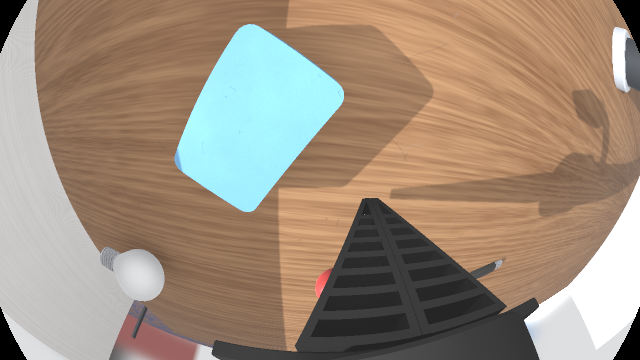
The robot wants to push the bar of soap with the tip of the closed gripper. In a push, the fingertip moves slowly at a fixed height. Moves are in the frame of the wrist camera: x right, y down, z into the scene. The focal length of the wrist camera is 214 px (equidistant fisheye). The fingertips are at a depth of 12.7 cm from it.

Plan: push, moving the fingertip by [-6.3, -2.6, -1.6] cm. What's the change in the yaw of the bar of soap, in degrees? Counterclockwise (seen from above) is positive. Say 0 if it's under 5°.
-24

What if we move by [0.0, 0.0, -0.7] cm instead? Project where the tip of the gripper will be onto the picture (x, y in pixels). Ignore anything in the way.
[372, 204]

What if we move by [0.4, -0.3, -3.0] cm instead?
[392, 204]

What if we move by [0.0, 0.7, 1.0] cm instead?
[365, 211]
